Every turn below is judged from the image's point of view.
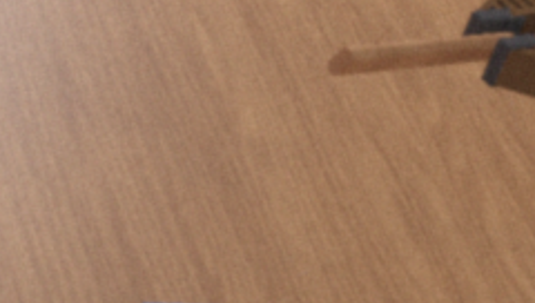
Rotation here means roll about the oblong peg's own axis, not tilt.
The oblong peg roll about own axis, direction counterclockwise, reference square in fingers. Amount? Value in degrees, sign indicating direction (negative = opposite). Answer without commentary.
-24
